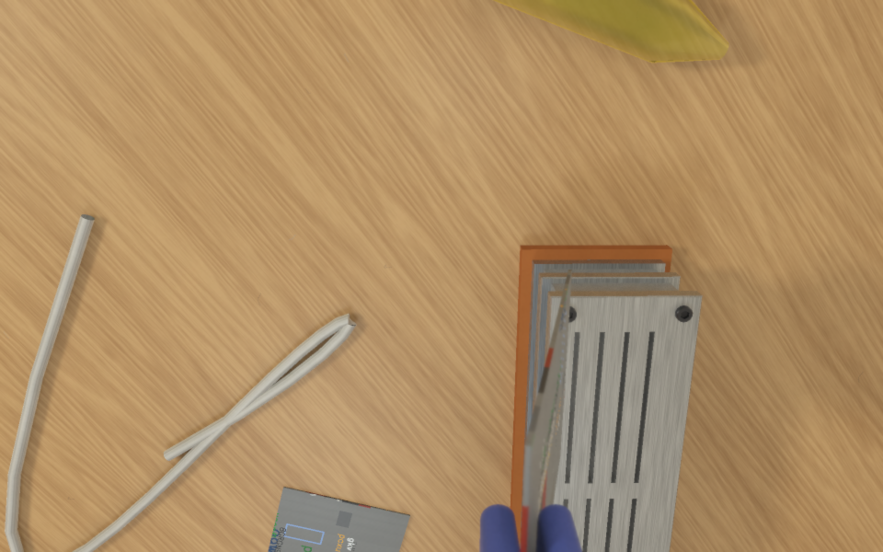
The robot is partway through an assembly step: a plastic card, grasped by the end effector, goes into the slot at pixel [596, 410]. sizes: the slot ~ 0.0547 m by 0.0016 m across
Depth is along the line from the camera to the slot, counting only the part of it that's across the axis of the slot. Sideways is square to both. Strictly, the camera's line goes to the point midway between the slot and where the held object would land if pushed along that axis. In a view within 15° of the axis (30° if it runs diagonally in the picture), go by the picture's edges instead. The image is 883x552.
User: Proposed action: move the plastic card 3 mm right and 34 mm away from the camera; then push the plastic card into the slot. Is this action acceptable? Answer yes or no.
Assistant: No. Tilt the plastic card's back end 13 degrees right and 7 degrees away from the camera, pivoting on its leading end. Then make that move, and push it straight in.
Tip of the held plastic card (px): (564, 366)
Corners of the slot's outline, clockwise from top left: (599, 334), (604, 334), (592, 481), (588, 481)
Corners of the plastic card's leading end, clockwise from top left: (568, 274), (571, 274), (560, 450), (557, 450)
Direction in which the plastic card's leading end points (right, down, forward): [0.25, -0.29, 0.93]
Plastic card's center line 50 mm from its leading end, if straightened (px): (612, 478)
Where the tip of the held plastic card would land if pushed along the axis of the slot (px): (546, 325)
